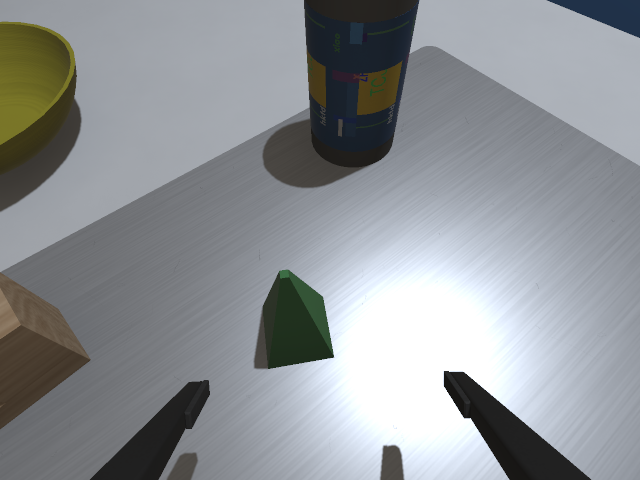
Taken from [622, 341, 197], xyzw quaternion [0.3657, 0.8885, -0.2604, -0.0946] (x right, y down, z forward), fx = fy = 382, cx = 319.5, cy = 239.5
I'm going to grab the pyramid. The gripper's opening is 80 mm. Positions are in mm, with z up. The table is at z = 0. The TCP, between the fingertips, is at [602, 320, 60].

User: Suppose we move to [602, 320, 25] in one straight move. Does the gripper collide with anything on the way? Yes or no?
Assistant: No

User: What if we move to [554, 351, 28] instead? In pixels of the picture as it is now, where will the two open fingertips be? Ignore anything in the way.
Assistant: [364, 371] and [550, 364]

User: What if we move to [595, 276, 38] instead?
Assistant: [177, 310] and [357, 303]

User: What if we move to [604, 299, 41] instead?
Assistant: [189, 358] and [385, 351]

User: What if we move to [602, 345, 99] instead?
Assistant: [226, 431] and [572, 418]
